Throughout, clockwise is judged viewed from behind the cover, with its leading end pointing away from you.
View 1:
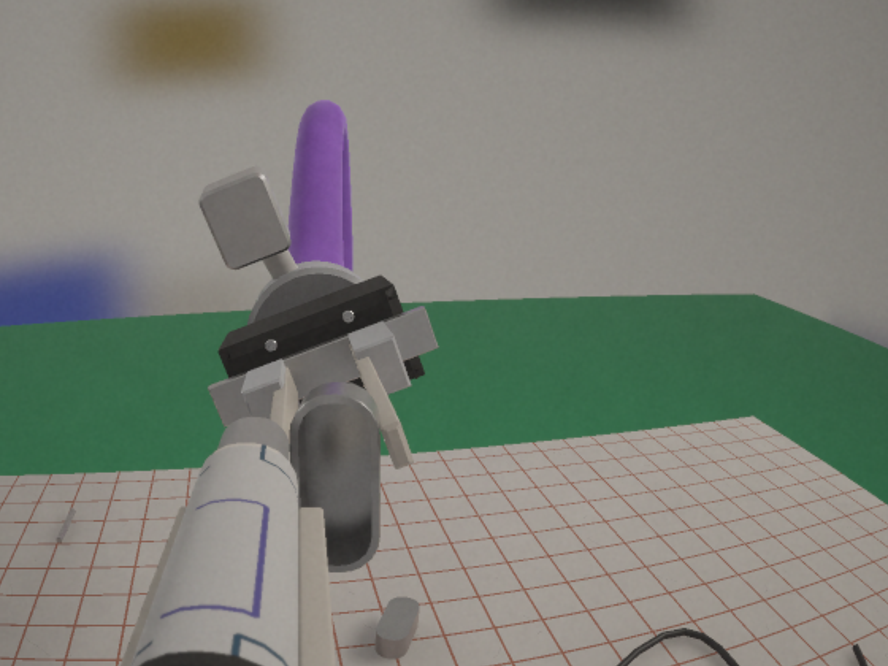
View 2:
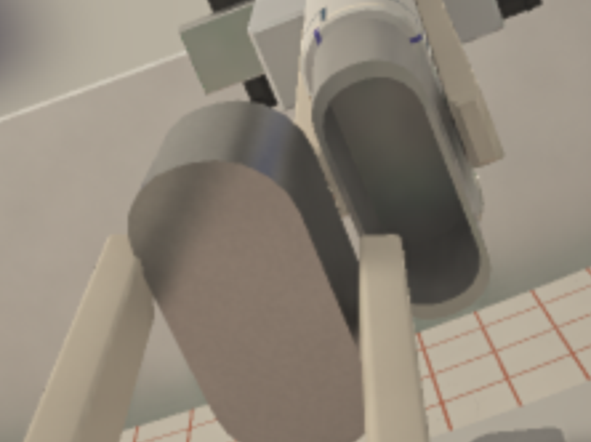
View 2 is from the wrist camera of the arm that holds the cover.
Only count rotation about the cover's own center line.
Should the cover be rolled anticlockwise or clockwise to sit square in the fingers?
clockwise
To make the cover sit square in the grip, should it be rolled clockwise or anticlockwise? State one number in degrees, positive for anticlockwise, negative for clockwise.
-19
